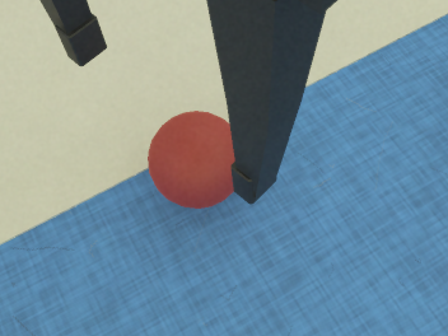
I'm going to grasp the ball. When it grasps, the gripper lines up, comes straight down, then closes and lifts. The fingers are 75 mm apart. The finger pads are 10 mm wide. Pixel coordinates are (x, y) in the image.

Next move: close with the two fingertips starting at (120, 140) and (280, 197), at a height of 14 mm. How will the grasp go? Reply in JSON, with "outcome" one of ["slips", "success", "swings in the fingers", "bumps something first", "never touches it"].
{"outcome": "success"}
